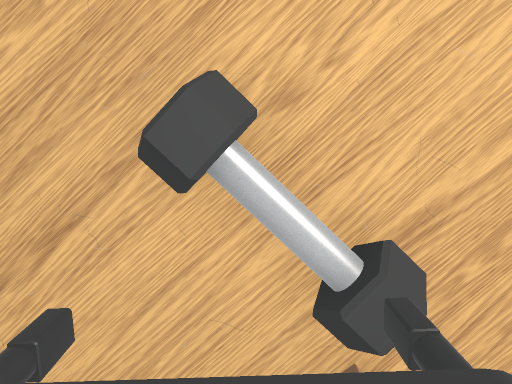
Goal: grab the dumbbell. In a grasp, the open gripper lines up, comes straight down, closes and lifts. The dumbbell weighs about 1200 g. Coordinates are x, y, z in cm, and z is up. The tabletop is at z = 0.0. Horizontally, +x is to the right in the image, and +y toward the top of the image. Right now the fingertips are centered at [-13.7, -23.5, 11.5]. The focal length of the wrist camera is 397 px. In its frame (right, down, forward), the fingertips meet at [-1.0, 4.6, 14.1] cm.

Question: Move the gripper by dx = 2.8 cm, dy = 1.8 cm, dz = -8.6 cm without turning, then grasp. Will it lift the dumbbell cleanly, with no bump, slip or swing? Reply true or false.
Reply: false
